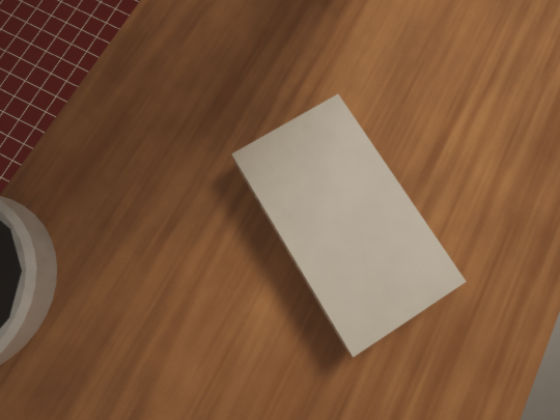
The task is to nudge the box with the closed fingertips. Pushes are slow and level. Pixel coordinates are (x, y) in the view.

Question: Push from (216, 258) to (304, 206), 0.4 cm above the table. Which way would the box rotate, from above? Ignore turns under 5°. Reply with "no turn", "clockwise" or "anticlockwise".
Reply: clockwise

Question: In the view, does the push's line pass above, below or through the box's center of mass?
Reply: Above it

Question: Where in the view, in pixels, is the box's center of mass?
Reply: (341, 218)

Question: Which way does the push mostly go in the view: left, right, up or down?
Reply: right
